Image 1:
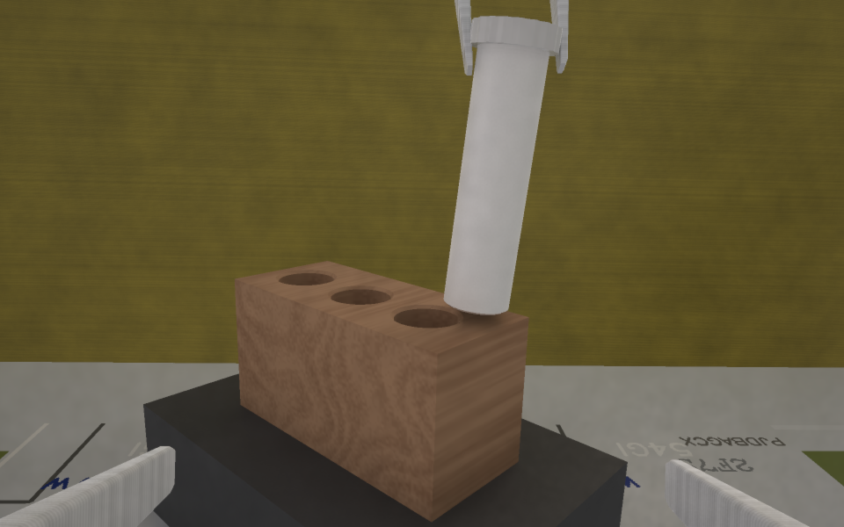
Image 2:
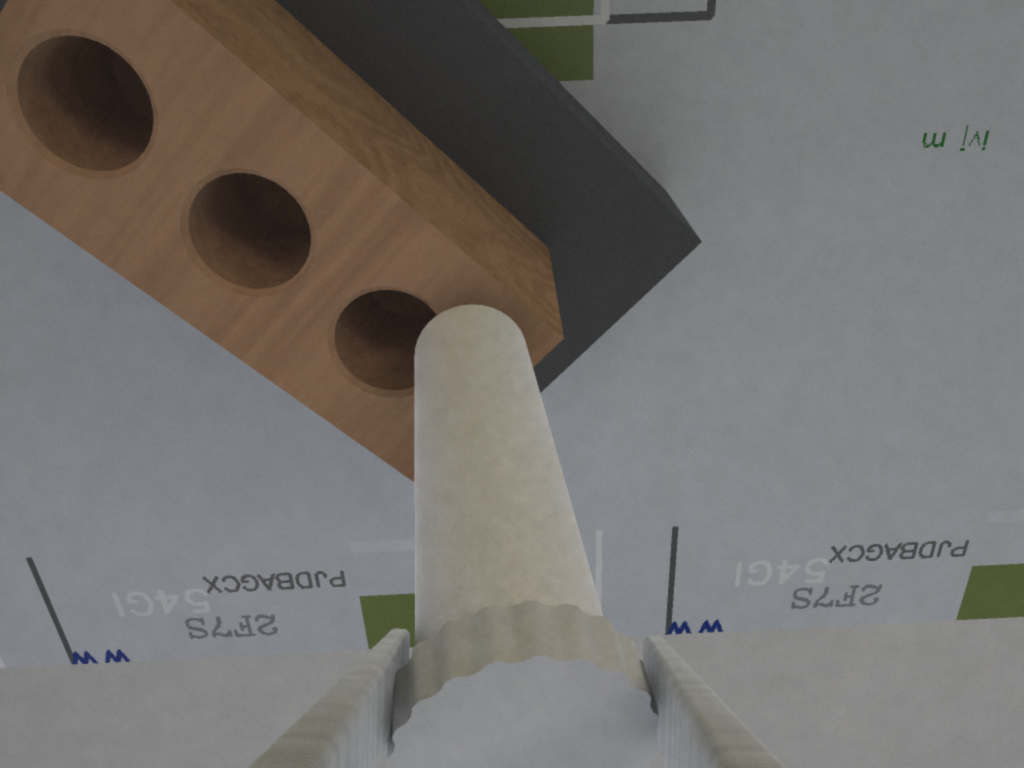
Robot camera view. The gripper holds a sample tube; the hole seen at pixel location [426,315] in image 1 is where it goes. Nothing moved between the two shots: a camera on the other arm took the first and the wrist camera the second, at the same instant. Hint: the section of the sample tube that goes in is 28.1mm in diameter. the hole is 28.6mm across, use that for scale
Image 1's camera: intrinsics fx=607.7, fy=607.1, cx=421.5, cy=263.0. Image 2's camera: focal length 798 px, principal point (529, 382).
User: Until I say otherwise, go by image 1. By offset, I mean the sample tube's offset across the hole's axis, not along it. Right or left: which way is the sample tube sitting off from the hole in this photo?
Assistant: right

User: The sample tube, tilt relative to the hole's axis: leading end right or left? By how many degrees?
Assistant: 5° left
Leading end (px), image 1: (475, 305)
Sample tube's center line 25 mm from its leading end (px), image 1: (483, 248)
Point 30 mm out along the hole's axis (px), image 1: (428, 248)
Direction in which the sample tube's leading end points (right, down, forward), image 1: [-0.12, 0.96, 0.24]
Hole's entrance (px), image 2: (389, 344)
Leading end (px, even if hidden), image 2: (471, 354)
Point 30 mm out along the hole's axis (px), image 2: (373, 402)
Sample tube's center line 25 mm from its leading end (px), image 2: (478, 404)
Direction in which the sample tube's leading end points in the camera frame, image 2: [-0.13, -0.47, 0.87]
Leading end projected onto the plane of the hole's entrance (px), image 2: (471, 345)
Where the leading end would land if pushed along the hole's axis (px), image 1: (475, 317)
